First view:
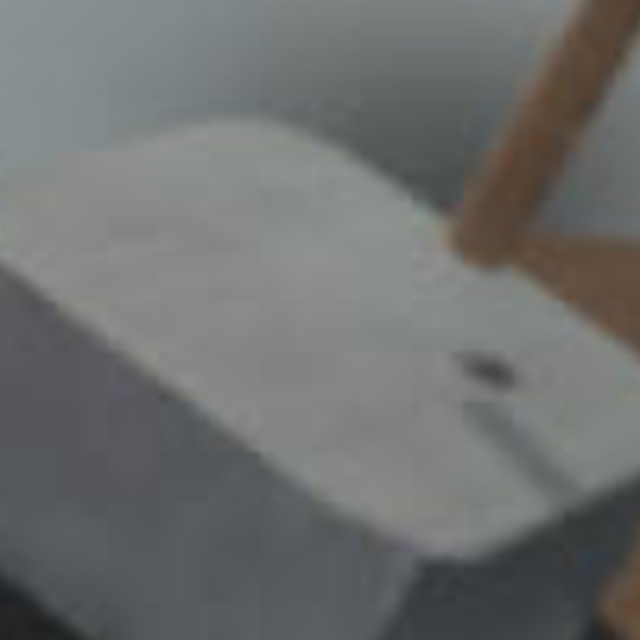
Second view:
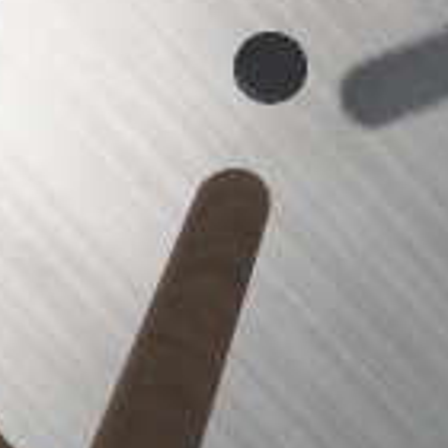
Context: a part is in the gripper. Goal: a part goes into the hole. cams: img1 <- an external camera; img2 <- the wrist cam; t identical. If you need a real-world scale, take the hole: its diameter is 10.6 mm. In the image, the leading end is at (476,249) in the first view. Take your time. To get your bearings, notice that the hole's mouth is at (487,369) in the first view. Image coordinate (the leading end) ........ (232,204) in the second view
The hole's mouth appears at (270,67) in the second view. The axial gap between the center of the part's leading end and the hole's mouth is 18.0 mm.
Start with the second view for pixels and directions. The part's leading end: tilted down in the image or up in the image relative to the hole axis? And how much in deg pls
1° up

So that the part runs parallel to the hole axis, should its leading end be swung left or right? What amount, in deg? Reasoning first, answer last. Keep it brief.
Leading end at (232,204)
30 mm back along its center line: (180,350)
If it were straight, that would be at (142,346)
The difference has a component of 37.1 px right
At about 9.61 px/mm, that's 37.1 / 9.61 = 3.9 mm
Its back end leans asin(3.9 / 30) = 7° that way, so its leading end points left
Answer: 7° right

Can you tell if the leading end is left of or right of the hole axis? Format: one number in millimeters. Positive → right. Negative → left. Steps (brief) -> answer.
Leading end at (232,204), hole at (270,67)
Gap along the axis ≈ 18.0 mm
Pushed straight in, it lands at (271,142)
Its miss has a component of 0.9 px right
Scale that way ≈ 7.07 px/mm
Offset = 0.9 / 7.07 = 0.1 mm
Answer: 0.1

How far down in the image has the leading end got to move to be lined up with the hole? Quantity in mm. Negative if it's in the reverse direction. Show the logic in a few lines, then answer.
Leading end at (232,204), hole at (270,67)
Gap along the axis ≈ 18.0 mm
Pushed straight in, it lands at (271,142)
Its miss has a component of 74.7 px down in the image
Scale that way ≈ 6.91 px/mm
Offset = 74.7 / 6.91 = 10.8 mm
Answer: -10.8
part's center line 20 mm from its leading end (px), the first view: (539,141)
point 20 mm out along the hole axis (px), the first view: (547,256)
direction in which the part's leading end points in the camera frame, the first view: [-0.42, 0.68, 0.60]
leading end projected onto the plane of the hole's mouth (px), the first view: (423,352)

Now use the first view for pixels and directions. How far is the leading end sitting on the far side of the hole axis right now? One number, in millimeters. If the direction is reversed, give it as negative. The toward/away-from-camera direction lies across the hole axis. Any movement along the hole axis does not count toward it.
-5.3
